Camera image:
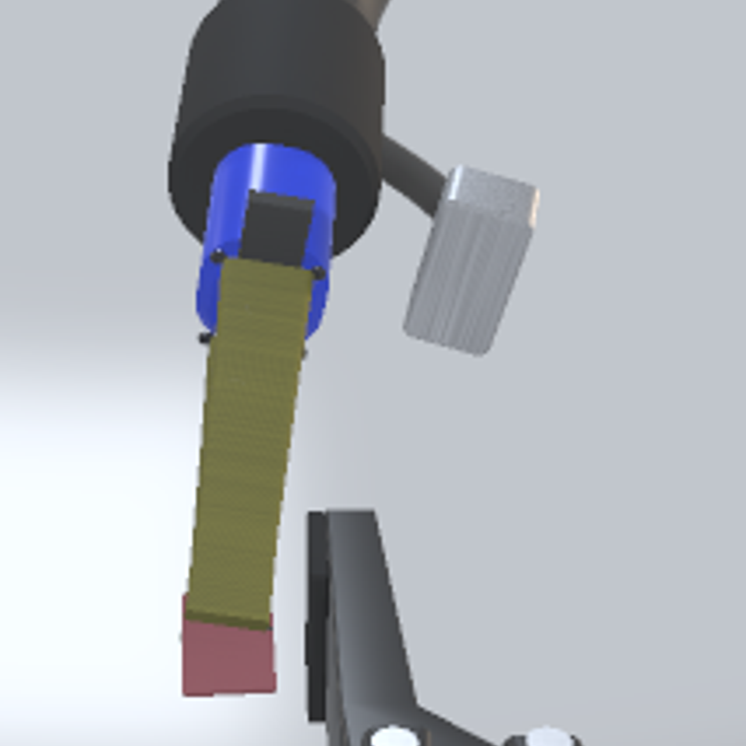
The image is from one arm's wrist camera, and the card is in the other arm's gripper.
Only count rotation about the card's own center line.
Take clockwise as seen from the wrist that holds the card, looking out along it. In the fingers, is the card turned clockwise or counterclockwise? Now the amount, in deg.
10 degrees clockwise
